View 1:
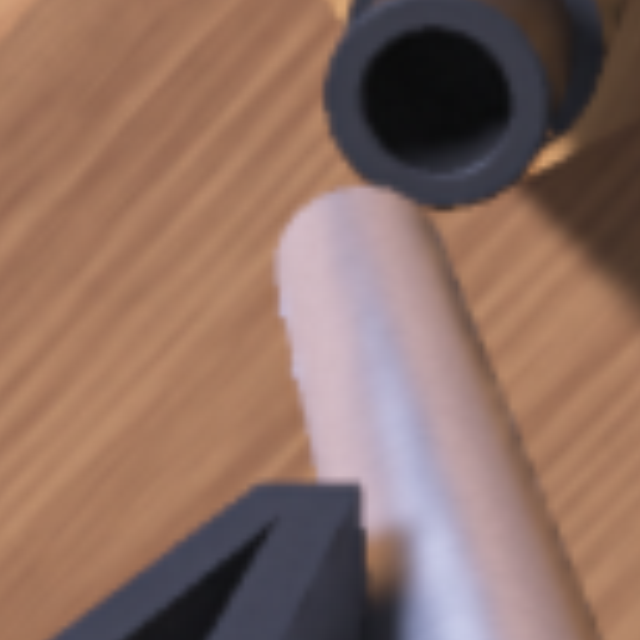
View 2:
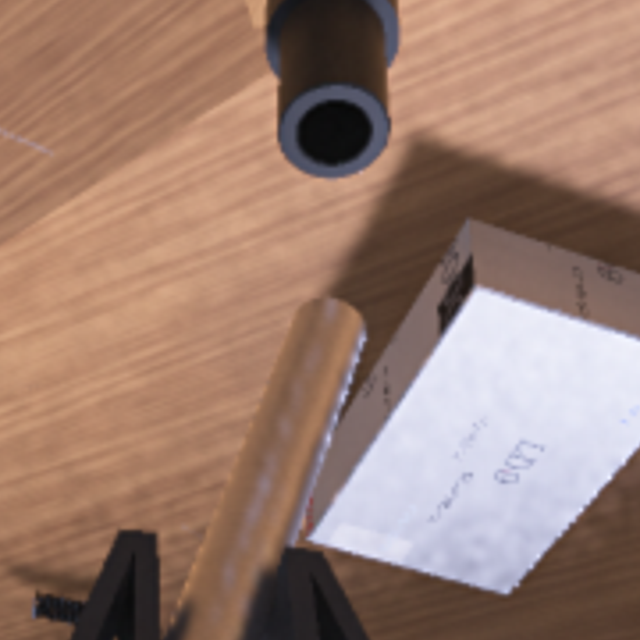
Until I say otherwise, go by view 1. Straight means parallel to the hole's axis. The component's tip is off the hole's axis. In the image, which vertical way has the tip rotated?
Up

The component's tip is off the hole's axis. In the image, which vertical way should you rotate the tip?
Down

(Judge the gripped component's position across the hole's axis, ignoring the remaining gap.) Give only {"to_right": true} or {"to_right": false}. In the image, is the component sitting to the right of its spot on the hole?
{"to_right": true}

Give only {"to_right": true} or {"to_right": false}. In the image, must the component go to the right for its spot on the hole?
{"to_right": false}

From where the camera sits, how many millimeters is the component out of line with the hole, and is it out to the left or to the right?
0.9 mm, to the right

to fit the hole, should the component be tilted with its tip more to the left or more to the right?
right
